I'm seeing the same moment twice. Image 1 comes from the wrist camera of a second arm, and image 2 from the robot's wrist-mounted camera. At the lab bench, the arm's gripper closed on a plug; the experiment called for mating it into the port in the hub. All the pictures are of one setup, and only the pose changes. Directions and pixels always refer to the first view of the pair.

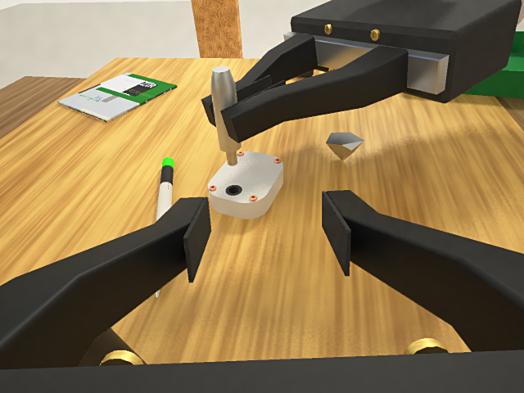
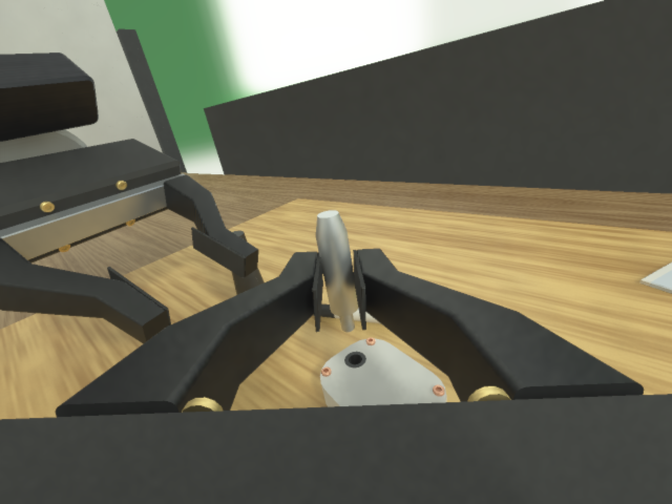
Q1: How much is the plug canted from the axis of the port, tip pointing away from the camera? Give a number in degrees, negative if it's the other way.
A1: 0.1

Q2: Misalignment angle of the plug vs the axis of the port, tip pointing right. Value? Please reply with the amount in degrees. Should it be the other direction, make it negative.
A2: 0.0
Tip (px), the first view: (232, 164)
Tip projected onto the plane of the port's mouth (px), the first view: (235, 190)

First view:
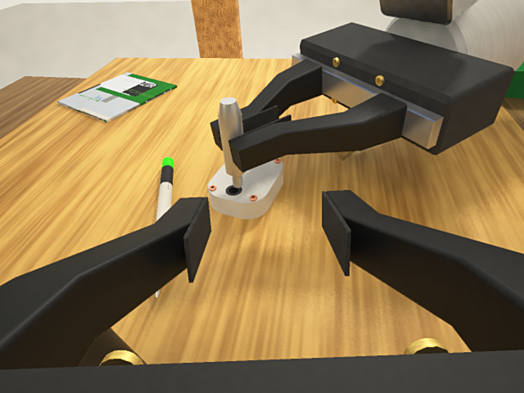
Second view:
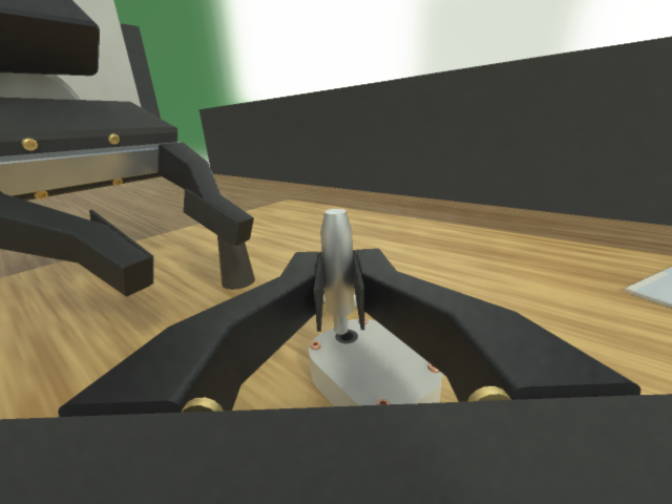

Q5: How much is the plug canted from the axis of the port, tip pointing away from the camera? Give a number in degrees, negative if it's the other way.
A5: 0.0

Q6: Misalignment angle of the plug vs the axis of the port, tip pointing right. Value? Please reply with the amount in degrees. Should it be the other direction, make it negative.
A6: 0.0
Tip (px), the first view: (238, 185)
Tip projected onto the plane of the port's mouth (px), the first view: (238, 191)
